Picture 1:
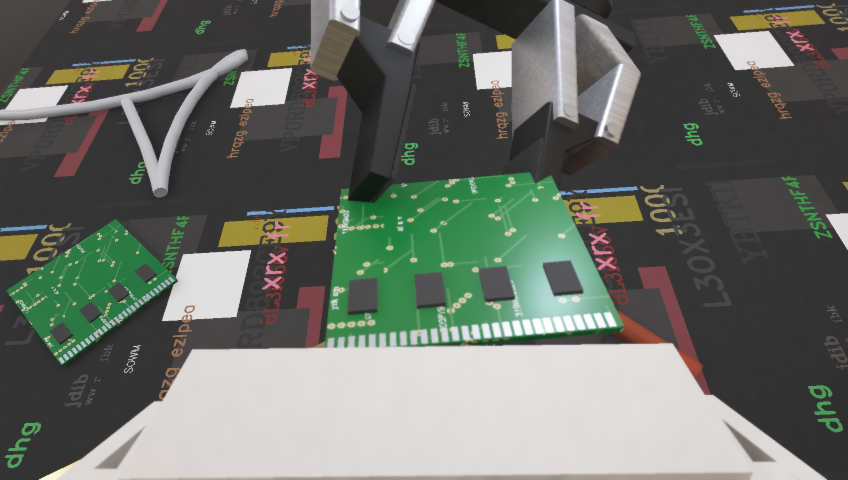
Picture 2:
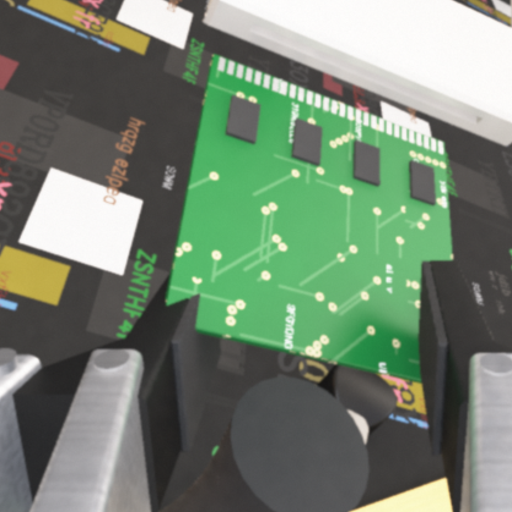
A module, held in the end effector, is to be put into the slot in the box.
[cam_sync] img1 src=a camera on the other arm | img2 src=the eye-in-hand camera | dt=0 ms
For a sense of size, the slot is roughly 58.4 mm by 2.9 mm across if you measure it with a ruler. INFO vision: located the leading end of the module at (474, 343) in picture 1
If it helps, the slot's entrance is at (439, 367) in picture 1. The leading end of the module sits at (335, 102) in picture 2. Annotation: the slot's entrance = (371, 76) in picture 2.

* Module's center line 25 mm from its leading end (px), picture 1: (459, 261)
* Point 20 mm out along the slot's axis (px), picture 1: (437, 303)
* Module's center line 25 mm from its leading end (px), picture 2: (330, 194)
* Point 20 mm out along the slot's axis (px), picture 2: (359, 150)
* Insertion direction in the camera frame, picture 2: [0.15, -0.87, 0.47]
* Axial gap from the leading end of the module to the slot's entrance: 9.1 mm
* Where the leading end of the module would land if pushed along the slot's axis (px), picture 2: (341, 70)
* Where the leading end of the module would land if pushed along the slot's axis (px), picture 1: (478, 375)

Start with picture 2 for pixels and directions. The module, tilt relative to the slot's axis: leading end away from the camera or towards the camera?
Away

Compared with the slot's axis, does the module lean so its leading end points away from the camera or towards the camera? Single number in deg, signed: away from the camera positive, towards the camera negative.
7.5

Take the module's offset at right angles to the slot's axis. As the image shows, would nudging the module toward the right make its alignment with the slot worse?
No

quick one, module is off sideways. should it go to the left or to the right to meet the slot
to the right

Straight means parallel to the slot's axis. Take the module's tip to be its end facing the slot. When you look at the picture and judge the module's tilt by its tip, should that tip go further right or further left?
The tip should go further right.

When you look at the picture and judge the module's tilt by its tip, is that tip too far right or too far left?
The tip is too far left.

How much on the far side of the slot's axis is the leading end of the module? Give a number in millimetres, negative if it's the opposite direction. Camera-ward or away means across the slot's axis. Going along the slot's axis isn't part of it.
-0.4

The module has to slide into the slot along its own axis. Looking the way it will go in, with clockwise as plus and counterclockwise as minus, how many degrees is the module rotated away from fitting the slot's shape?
+3.0°

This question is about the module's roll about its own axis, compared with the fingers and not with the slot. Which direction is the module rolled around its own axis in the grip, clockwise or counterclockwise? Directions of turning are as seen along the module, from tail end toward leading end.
Clockwise

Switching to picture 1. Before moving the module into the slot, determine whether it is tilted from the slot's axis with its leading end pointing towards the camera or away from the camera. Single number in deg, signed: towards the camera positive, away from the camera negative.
-9.4

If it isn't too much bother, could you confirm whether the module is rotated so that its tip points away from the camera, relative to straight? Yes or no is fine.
Yes
